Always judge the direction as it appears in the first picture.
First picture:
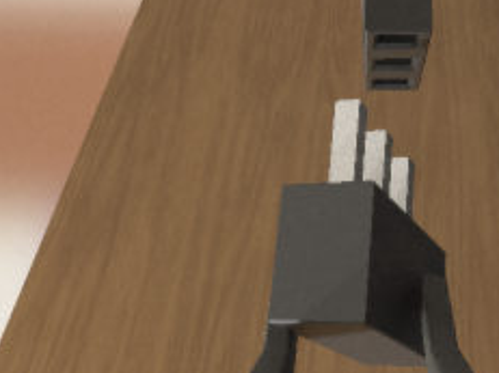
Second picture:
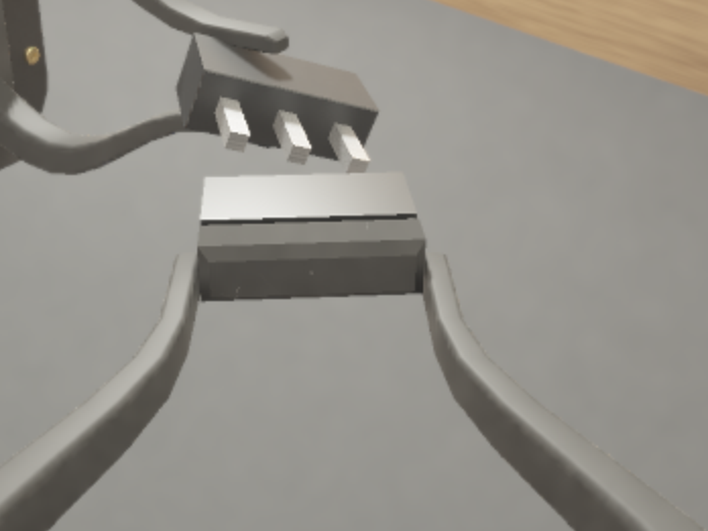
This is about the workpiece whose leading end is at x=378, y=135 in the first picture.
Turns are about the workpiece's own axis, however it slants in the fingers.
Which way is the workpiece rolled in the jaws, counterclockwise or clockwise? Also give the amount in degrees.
counterclockwise, 19 deg
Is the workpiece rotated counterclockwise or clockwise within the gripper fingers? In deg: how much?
counterclockwise, 19 deg
